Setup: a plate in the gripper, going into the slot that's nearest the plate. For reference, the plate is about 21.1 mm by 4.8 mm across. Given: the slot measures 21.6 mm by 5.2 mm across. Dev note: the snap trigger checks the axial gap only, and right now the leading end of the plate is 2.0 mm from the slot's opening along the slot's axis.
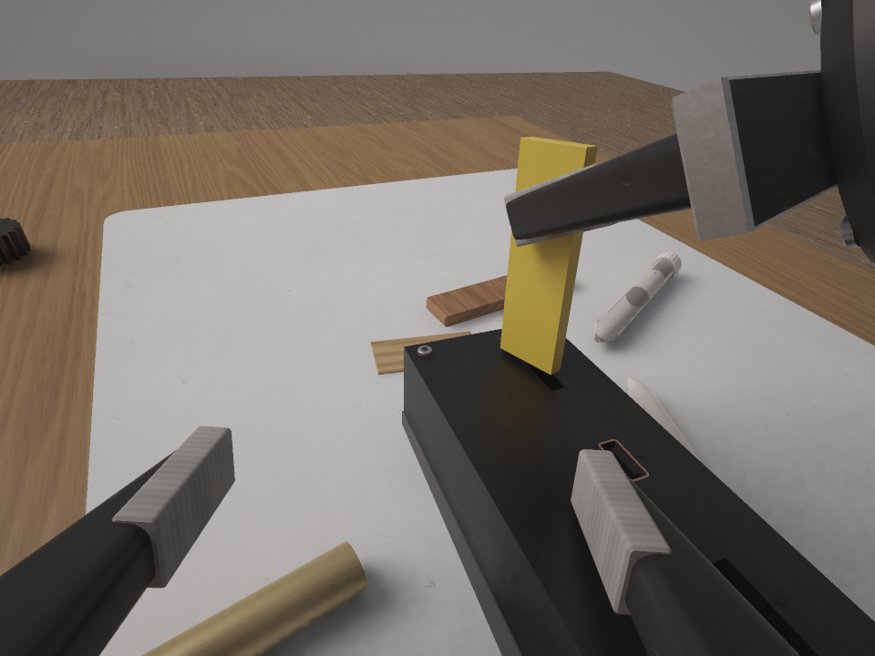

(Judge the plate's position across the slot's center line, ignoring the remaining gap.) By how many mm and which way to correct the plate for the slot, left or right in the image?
3.8 mm right
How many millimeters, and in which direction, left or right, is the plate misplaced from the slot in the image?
3.8 mm, left
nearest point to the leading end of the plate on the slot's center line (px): (540, 363)
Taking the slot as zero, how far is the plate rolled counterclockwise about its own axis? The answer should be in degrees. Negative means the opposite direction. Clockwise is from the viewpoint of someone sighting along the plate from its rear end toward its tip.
19
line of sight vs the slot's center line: 55°
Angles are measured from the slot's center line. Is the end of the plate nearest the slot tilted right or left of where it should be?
right
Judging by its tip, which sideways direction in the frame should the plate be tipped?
Left
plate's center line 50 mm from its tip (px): (549, 204)
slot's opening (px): (539, 368)
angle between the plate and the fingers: 65°
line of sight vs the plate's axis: 59°
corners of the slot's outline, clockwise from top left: (516, 352), (529, 349), (565, 387), (551, 390)
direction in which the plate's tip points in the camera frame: [-0.02, 0.88, 0.47]
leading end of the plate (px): (529, 358)
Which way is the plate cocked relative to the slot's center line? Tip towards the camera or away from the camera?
towards
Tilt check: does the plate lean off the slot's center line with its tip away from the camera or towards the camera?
towards
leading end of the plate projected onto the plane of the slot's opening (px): (528, 364)
